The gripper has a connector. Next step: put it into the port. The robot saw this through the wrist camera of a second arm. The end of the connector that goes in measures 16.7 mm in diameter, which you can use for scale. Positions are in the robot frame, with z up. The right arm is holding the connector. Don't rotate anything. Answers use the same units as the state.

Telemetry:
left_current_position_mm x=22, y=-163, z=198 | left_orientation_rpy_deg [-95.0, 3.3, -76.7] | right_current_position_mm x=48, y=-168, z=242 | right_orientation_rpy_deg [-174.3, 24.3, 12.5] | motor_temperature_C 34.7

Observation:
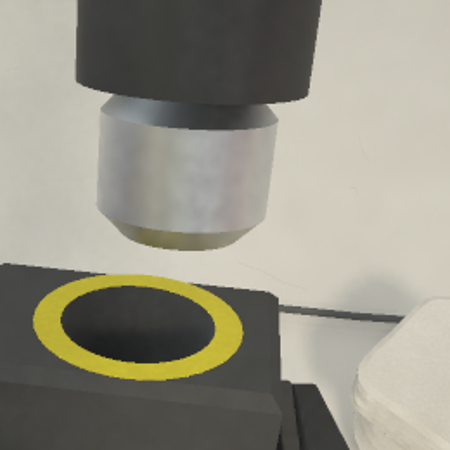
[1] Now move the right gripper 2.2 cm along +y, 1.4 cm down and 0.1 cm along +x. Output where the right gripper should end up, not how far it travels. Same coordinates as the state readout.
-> x=49, y=-146, z=228
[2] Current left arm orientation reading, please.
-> [-95.0, 3.3, -76.7]
